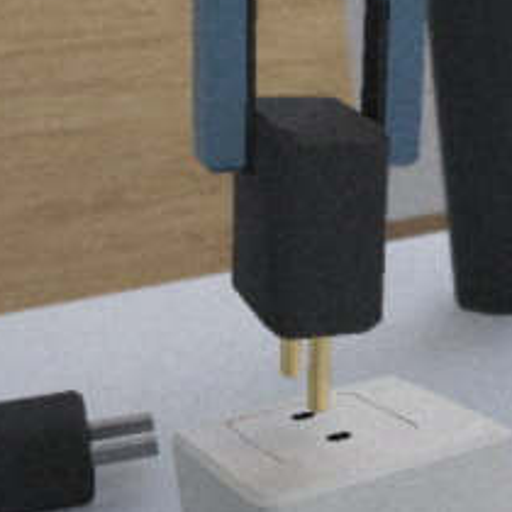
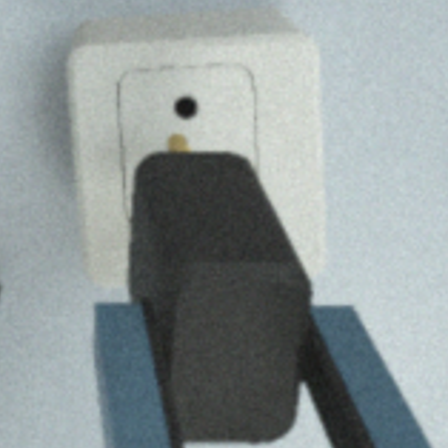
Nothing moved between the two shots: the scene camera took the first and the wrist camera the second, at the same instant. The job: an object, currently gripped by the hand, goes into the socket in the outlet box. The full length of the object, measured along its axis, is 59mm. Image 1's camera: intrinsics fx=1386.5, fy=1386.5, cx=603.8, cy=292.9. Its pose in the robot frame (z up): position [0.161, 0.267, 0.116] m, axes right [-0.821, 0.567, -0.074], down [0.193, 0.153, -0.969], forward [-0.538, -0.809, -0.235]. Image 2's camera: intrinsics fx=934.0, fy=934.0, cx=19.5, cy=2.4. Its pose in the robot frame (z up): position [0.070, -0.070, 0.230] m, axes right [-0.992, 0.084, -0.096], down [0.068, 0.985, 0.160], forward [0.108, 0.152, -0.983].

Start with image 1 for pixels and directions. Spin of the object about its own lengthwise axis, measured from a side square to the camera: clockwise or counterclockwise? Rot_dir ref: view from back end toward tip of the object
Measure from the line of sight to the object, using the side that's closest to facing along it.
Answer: Counterclockwise
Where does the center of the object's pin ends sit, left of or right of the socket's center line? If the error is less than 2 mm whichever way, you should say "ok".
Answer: Left
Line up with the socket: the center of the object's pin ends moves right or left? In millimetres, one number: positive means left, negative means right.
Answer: -2.5
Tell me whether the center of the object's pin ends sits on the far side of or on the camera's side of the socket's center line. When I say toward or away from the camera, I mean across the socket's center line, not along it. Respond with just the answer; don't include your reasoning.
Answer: Camera's side
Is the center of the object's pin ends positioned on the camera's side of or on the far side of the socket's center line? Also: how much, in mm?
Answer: Camera's side, 5.3 mm
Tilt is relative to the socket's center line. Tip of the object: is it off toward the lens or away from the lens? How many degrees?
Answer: Away from the lens, 7°
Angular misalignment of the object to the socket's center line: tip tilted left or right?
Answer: Left
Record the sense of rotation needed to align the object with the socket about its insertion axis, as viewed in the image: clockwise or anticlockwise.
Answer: anticlockwise
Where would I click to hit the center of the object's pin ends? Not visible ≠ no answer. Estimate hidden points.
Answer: [303, 391]
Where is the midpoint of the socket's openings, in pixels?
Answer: [320, 426]
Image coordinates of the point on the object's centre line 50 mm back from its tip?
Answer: [309, 156]
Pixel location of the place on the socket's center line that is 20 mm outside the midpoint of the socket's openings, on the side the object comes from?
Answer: [309, 335]
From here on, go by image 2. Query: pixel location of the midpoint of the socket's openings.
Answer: [188, 148]
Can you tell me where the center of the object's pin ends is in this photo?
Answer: [173, 181]
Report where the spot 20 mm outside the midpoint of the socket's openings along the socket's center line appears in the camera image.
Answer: [196, 178]
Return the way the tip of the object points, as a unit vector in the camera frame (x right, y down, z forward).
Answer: [0.00, -0.31, 0.95]
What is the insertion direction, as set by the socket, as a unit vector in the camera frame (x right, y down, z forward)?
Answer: [0.10, -0.16, 0.98]
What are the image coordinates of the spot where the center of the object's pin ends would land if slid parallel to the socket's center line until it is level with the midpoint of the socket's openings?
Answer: [170, 166]
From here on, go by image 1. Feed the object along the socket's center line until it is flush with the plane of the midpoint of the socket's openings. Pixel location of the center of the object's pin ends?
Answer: [309, 435]
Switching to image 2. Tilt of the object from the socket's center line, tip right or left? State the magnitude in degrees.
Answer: Left, 3 degrees
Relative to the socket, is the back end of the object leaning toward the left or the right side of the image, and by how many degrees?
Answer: Toward the right side, 3 degrees
